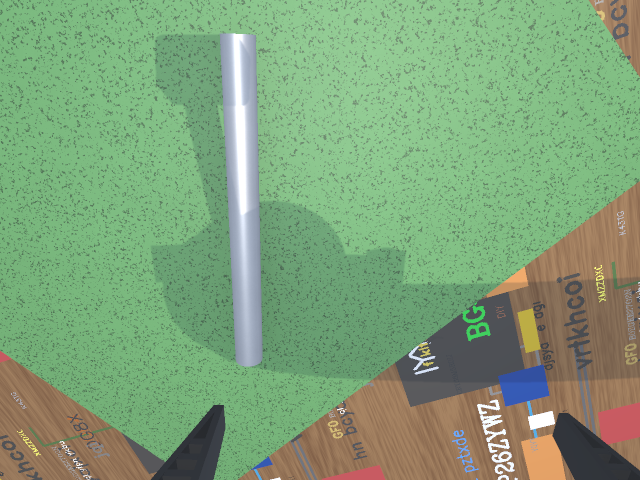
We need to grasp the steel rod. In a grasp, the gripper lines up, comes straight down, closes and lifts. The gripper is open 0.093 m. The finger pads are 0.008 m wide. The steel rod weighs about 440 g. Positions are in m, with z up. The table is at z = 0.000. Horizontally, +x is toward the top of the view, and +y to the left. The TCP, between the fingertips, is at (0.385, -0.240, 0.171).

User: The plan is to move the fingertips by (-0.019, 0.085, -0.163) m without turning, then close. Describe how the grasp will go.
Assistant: It's held firmly, and lifts cleanly.
